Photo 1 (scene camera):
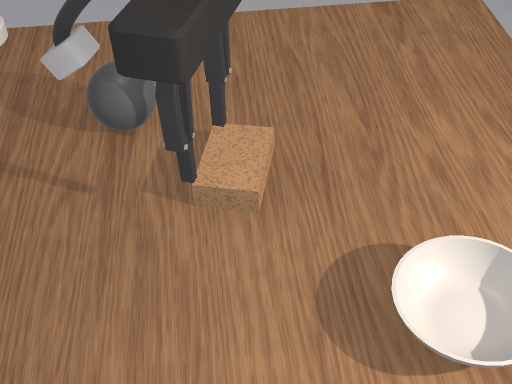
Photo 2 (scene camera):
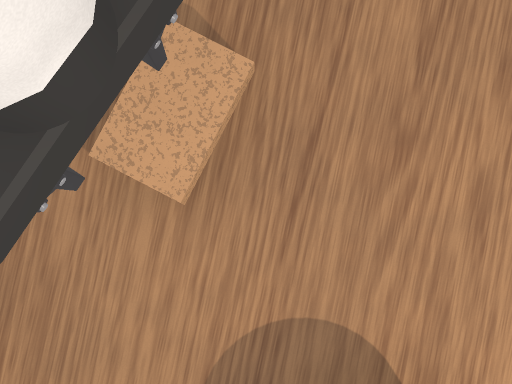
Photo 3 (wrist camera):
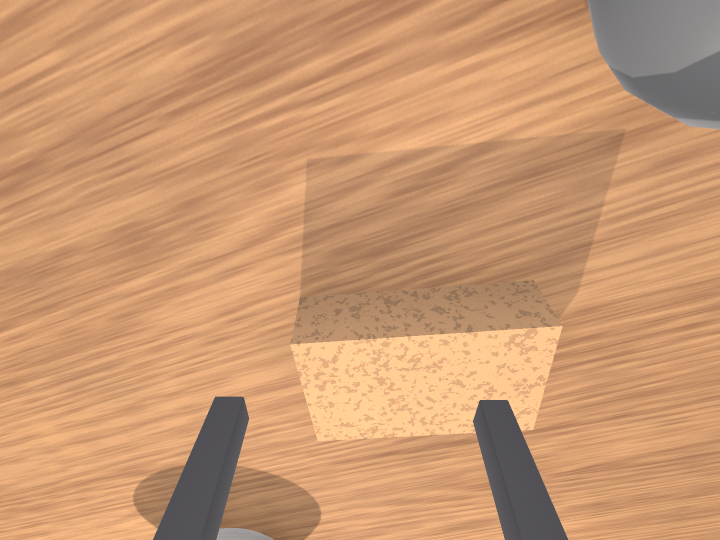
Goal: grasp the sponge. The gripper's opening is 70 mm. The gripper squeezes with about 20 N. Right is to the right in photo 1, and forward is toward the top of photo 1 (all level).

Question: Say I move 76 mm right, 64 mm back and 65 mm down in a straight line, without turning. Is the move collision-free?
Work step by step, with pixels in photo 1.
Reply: Path of the gripper's tip: (204, 149) to (293, 252)
Height above the table: 47 mm to -18 mm
After 40 mm, a finger hits the sponge at (254, 153).
Answer: No
